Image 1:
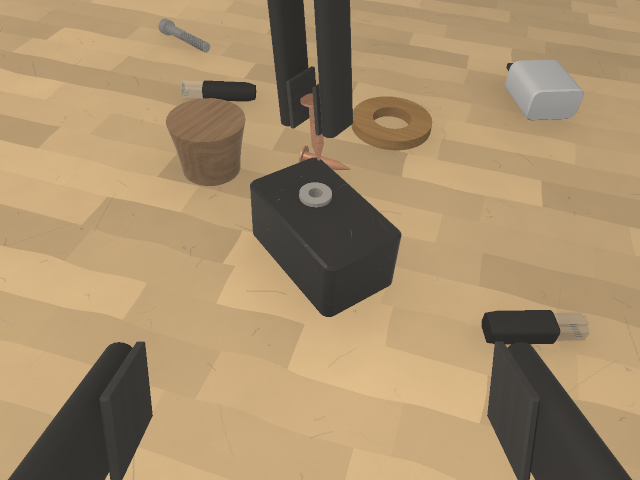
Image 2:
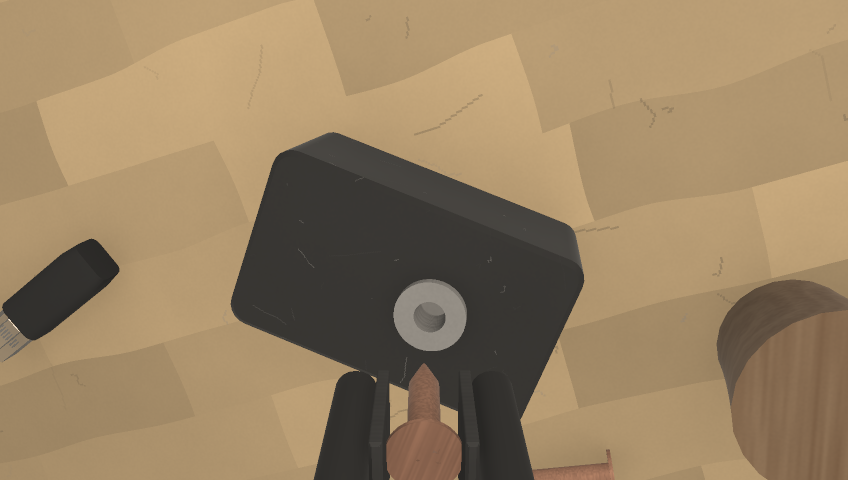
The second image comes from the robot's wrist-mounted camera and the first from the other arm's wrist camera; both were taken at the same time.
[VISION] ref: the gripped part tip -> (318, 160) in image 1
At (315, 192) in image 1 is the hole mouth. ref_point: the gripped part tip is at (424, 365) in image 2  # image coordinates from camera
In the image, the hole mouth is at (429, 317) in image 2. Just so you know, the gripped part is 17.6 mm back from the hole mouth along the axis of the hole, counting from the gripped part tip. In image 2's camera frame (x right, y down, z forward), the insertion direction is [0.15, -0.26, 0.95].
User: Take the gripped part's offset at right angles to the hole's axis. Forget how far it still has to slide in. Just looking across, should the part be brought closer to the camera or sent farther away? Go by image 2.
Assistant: closer
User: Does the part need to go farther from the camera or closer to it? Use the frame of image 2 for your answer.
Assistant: Closer to the camera, by 2.9 mm.
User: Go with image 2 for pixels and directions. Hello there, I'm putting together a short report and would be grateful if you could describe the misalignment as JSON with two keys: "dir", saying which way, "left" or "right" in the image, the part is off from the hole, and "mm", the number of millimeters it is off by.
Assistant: {"dir": "right", "mm": 2.5}
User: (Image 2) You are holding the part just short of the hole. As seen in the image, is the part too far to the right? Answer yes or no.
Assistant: Yes
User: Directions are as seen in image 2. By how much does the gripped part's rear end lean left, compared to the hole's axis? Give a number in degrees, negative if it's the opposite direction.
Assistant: -9
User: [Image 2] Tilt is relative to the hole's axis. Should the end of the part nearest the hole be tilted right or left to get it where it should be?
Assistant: right
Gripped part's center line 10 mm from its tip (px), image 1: (317, 141)
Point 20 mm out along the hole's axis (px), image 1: (317, 160)
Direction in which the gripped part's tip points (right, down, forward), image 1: [0.06, 0.78, 0.62]
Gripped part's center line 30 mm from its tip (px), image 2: (424, 450)
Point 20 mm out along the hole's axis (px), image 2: (415, 353)
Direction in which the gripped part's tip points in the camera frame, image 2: [0.00, -0.30, 0.95]
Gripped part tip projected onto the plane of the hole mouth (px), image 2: (435, 332)
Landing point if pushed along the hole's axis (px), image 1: (317, 188)
